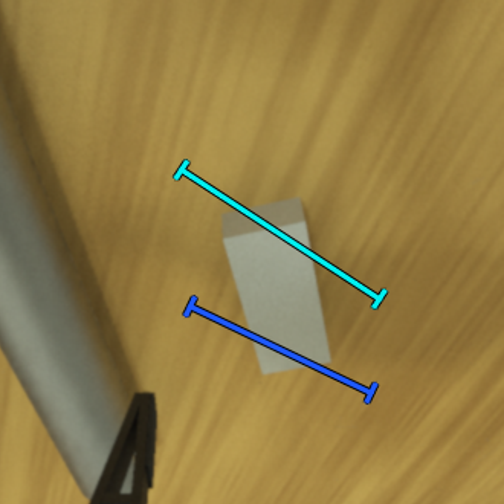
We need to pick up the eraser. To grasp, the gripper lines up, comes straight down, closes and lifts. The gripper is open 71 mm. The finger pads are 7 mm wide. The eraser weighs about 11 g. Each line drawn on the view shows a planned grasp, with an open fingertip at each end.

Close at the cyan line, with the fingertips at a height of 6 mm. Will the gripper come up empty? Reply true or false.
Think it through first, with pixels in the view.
Open fingertips: (181, 169) and (379, 299)
Way in: clear.
The fingers overlap it by 6 mm from their tips.
They meet a corner or a slope.
That's too steep for friction to hold.
Answer: true
